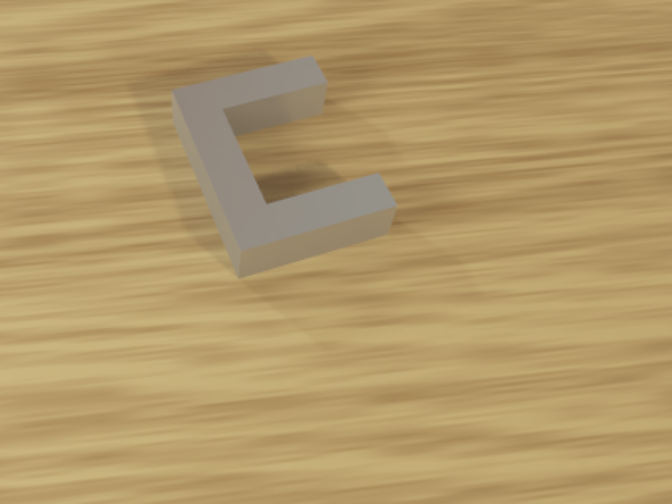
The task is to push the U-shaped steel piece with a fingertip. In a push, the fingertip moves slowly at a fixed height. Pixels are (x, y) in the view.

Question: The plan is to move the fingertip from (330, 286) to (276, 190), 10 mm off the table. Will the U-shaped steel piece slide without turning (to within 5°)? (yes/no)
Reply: yes
